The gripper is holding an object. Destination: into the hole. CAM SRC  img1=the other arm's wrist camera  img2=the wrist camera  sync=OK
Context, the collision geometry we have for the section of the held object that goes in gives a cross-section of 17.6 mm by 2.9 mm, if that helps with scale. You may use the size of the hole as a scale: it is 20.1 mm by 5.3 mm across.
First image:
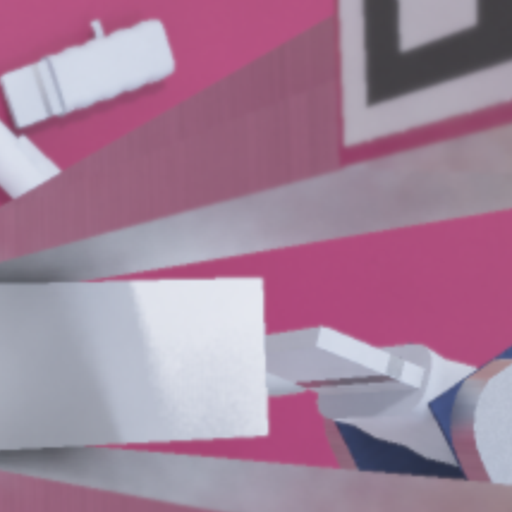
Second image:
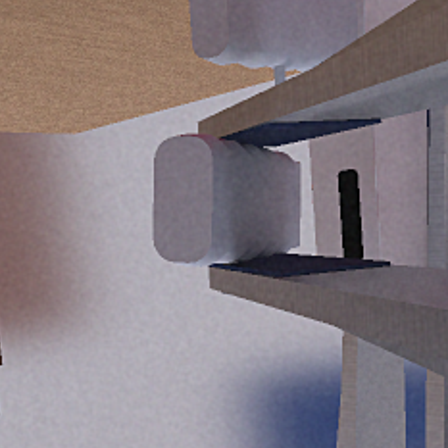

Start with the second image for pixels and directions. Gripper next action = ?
Swing the object's rear end 22 degrees to the far side, pivoting on its tip. Twist it 4 degrees counterclockwise, as seen from its rear end. Shift the object 3.4 mm toward the bottom of the picture and 3.2 mm to the near side. Then slide it straight in.
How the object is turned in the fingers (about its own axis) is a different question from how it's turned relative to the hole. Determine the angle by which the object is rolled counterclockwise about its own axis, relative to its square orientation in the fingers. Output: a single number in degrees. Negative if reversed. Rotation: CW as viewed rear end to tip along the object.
-4
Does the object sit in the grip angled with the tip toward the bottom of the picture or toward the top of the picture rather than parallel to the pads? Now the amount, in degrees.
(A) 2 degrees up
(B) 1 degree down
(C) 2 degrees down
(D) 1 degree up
C
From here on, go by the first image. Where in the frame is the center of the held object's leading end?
(274, 342)
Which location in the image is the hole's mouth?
(183, 372)
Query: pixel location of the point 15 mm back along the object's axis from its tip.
(365, 380)
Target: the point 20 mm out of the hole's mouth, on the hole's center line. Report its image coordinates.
(322, 366)
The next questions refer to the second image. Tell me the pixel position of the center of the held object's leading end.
(294, 204)
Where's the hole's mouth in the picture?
(350, 215)
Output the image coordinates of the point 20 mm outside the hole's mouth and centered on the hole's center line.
(294, 221)
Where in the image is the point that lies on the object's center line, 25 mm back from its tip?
(254, 202)
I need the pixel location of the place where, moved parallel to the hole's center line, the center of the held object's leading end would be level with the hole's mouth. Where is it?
(336, 201)
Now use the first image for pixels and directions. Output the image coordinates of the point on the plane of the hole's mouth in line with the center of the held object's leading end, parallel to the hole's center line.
(169, 346)
